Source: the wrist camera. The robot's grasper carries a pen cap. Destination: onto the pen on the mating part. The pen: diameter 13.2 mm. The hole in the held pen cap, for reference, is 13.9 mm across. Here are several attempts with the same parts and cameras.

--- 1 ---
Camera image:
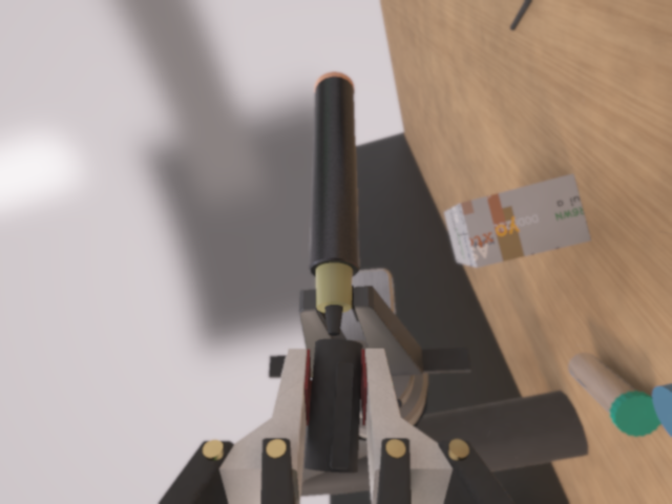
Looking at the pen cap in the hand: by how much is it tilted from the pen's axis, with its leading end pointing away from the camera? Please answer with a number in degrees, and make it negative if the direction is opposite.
-5

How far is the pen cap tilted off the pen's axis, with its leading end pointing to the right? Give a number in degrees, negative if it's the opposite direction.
4

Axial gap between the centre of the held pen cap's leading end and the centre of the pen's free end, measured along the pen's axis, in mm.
3.2 mm

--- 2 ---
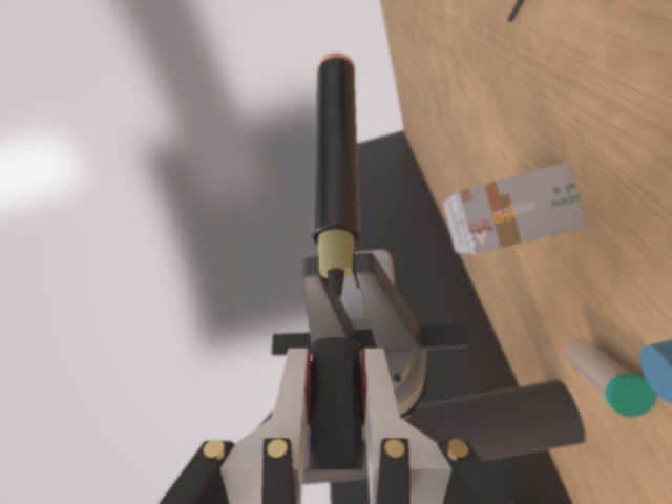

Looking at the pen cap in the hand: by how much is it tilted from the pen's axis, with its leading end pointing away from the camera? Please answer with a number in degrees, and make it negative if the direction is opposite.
0

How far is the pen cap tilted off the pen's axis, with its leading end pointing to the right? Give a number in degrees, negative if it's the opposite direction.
0

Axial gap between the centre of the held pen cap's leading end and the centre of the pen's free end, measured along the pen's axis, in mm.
16.8 mm

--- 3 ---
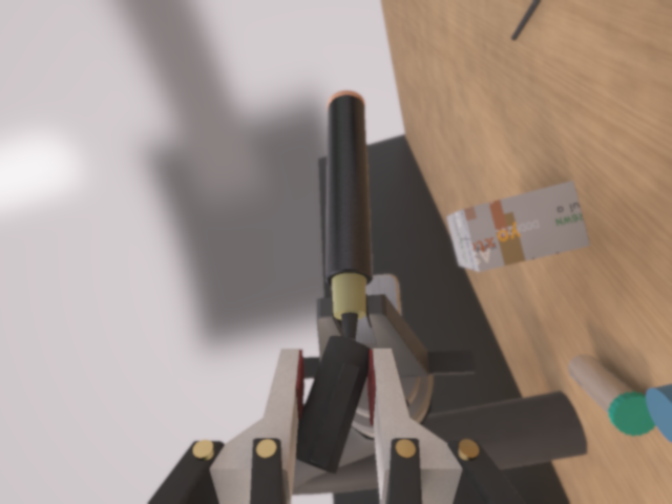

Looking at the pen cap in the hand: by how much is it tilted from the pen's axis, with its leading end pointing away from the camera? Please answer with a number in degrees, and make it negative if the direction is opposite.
-3

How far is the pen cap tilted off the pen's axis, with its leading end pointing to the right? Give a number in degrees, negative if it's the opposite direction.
20

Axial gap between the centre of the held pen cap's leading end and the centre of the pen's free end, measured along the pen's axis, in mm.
4.9 mm

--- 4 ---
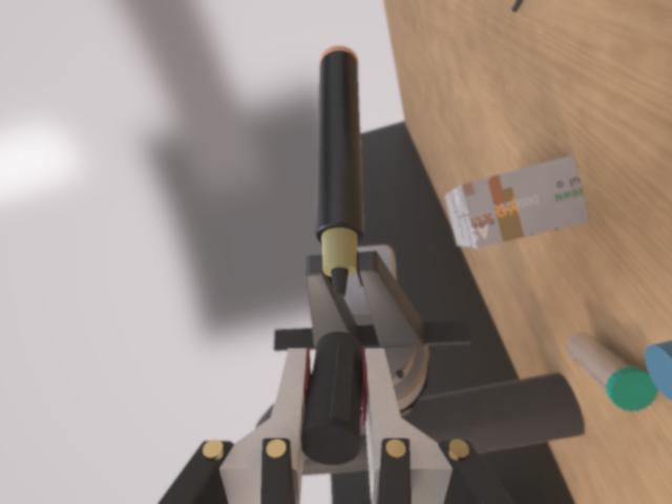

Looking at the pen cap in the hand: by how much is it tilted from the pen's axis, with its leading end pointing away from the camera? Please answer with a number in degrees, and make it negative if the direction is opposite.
35

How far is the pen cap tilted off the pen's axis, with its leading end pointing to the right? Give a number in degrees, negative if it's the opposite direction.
4

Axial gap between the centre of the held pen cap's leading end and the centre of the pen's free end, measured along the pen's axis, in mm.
17.5 mm

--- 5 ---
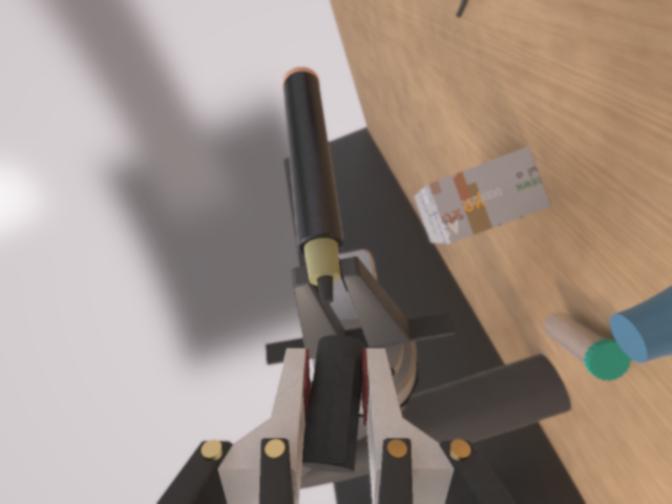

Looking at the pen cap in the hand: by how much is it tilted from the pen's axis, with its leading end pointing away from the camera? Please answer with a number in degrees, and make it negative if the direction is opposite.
6

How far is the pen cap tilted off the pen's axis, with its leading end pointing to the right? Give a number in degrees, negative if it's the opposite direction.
14

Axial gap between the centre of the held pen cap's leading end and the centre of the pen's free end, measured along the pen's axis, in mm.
18.1 mm

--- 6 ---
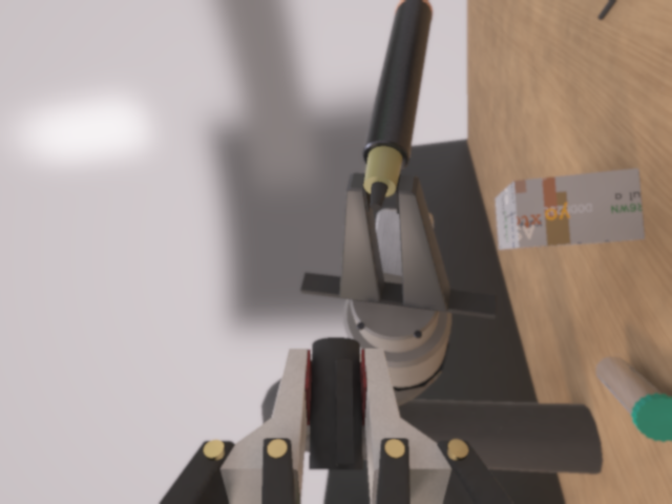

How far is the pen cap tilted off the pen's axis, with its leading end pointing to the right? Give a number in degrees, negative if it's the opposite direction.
-12

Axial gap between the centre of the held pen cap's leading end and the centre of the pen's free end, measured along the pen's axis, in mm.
49.1 mm

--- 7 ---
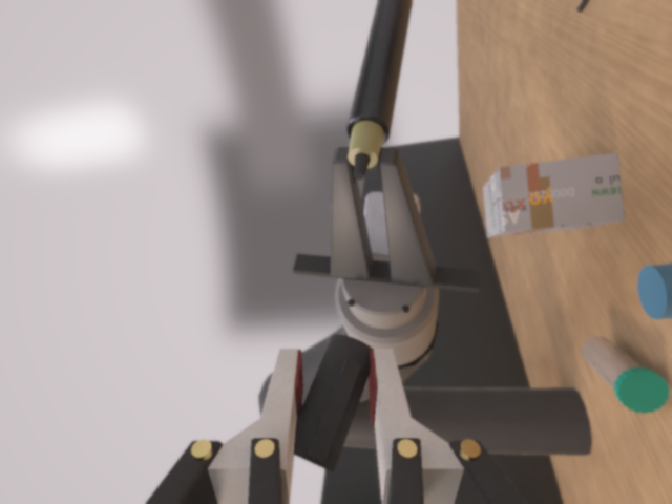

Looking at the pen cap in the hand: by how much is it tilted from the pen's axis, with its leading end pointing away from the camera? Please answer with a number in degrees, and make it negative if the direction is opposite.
0

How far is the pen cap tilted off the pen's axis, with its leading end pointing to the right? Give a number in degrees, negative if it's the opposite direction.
12

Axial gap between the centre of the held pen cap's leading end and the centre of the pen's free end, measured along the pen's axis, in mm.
63.9 mm

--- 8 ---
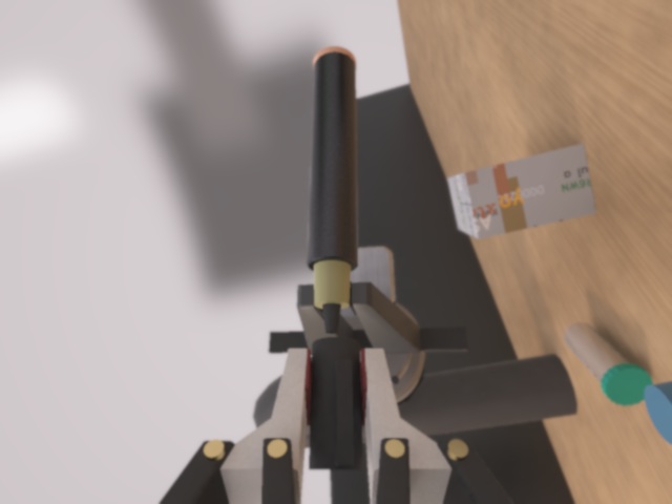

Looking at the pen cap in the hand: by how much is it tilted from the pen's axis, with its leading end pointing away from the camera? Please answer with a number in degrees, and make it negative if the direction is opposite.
7

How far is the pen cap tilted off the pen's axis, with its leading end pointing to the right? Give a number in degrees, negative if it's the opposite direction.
0

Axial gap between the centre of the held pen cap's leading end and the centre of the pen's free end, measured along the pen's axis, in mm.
3.6 mm
